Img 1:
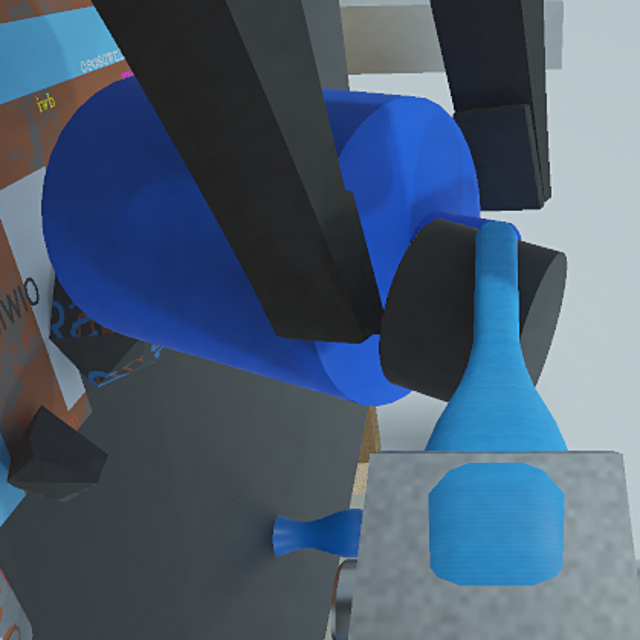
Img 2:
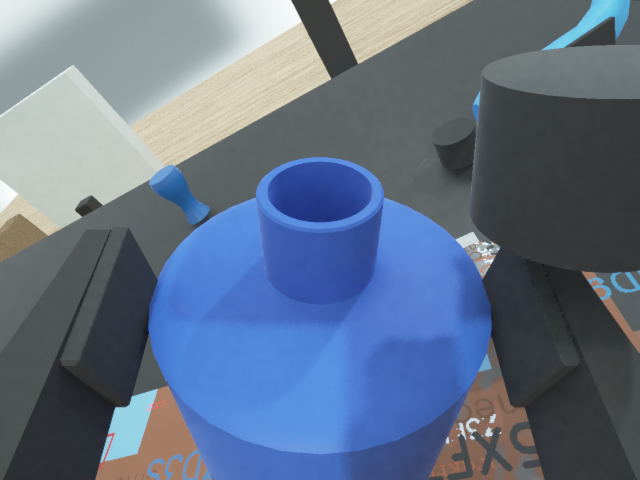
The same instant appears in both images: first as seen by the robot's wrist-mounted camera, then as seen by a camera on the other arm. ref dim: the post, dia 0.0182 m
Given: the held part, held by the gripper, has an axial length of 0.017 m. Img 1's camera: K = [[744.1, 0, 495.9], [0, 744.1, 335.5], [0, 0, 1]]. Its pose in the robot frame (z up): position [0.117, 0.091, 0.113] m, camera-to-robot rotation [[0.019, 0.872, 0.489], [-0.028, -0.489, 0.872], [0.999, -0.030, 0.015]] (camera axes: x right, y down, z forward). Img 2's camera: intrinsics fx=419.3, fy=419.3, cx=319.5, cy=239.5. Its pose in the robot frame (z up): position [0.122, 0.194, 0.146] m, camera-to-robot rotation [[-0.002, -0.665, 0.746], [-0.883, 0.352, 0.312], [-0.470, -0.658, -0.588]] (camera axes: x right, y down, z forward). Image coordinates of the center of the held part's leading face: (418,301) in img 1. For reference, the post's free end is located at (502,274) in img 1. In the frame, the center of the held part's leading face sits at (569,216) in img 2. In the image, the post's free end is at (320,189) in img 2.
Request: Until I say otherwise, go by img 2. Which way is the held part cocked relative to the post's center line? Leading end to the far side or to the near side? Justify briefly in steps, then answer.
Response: Leading end at (569,216)
10 mm back along its center line: (588,137)
If it were straight, that would be at (607,142)
The difference has a component of 5.1 px to the far side
At about 4.48 px/mm, that's 5.1 / 4.48 = 1.1 mm
Its tail end leans asin(1.1 / 10) = 6° that way, so its leading end points to the near side
So: near side
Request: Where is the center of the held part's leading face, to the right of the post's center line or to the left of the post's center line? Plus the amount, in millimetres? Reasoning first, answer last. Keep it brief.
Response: Leading end at (569,216), post at (320,189)
Gap along the axis ≈ 2.3 mm
Pushed straight on, it lands at (562,230)
Its miss has a component of 244.9 px right
Scale that way ≈ 7.69 px/mm
Offset = 244.9 / 7.69 = 31.8 mm
So: 31.8 mm right
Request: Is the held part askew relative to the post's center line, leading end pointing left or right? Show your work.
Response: Leading end at (569,216)
10 mm back along its center line: (588,137)
If it were straight, that would be at (607,142)
The difference has a component of 16.0 px left
At about 10.35 px/mm, that's 16.0 / 10.35 = 1.5 mm
Its tail end leans asin(1.5 / 10) = 9° that way, so its leading end points right
So: right
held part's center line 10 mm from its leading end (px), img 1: (486,322)
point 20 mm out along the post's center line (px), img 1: (612,295)
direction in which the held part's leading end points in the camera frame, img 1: [-0.93, -0.29, 0.23]
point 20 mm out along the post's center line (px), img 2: (320,39)
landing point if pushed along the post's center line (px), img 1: (404,298)
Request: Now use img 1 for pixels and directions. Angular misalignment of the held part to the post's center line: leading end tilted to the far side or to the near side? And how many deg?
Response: 10° to the near side
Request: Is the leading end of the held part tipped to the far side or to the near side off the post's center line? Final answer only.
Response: near side
